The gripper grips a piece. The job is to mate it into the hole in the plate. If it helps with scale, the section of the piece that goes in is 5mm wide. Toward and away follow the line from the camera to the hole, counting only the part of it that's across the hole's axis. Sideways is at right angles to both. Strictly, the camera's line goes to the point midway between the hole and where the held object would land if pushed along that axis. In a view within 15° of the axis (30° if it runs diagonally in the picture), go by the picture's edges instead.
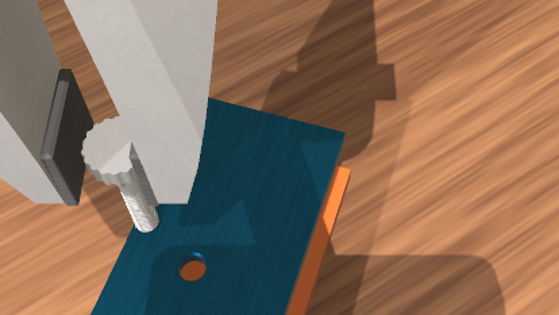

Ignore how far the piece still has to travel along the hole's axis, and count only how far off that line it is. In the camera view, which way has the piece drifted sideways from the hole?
To the left
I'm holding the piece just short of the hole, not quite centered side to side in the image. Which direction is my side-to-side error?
Leftward.
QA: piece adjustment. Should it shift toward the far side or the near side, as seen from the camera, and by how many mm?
Near side, 12.6 mm
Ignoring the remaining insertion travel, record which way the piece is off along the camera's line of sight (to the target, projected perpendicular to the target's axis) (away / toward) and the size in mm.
Away, 12.6 mm
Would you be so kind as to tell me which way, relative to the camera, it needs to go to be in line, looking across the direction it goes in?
Toward the camera
